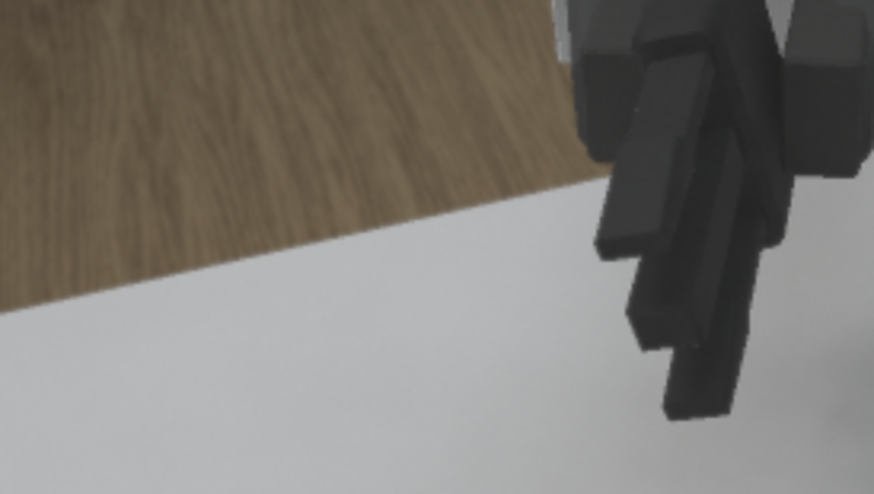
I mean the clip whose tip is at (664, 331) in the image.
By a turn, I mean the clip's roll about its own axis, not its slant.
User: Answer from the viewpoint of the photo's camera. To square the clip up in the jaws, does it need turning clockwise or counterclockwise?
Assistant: Clockwise
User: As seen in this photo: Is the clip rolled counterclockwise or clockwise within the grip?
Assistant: Counterclockwise
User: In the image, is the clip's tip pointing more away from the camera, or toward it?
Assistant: Toward
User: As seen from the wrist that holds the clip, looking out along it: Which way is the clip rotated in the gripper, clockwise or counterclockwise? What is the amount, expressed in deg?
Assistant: 15 degrees clockwise
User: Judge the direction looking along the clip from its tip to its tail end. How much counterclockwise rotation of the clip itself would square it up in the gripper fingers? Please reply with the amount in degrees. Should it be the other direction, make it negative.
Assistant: -15
